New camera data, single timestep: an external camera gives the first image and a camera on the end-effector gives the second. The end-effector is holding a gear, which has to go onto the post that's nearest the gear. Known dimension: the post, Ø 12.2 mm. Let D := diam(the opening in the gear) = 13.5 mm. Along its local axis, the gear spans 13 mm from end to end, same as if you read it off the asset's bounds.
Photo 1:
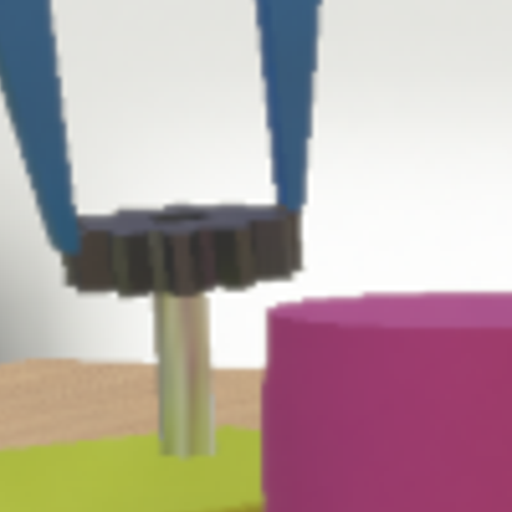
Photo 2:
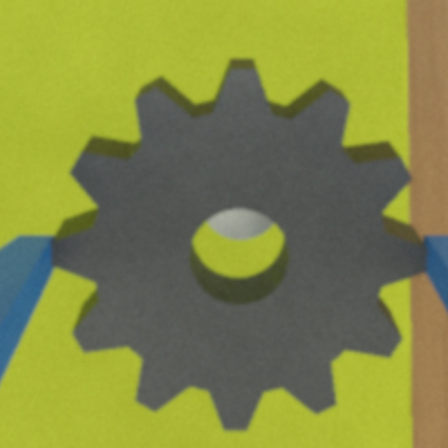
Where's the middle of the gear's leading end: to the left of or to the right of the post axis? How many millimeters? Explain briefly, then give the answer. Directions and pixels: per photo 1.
Leading end at (186, 278), post at (179, 290)
Gap along the axis ≈ 2.8 mm
Pushed straight on, it lands at (187, 292)
Its miss has a component of 7.4 px to the right
Scale that way ≈ 4.7 px/mm
Offset = 7.4 / 4.7 = 1.6 mm
Answer: right, 1.6 mm
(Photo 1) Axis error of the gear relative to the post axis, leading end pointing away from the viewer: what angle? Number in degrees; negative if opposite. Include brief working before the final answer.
If it were straight, the gear would be seen about 86° from end-on
It's seen about 82° from end-on
Its back end leans 86 - 82 = 4° toward the viewer, so its leading end points away from the viewer
Answer: +4
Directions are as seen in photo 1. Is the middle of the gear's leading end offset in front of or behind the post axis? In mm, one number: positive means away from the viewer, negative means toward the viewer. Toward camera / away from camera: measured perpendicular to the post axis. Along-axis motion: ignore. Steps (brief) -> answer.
Photo 1: leading end at (186, 278), post at (179, 290)
Photo 2: leading end at (238, 233), post at (241, 199)
Let g be the gap along the axis, d the offset away from photo 1's camera, and s the offset to the right in photo 1
s ≈ 1.6 mm
In photo 1 it looks 2.5 mm out along the axis: 1.0 g + 0.08 d = 2.5
In photo 2 it looks -2.6 mm across the axis (right is positive): 0.82 d + 0.58 s = -2.6
Solving: g = 2.8 mm, d = -4.3 mm
Answer: -4.3
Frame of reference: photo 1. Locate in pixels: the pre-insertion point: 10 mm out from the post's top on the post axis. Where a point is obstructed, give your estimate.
(177, 242)
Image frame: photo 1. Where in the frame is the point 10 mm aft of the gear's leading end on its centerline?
(181, 230)
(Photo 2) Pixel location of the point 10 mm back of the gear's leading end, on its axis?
(238, 252)
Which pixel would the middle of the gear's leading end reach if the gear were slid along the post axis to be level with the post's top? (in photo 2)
(236, 228)
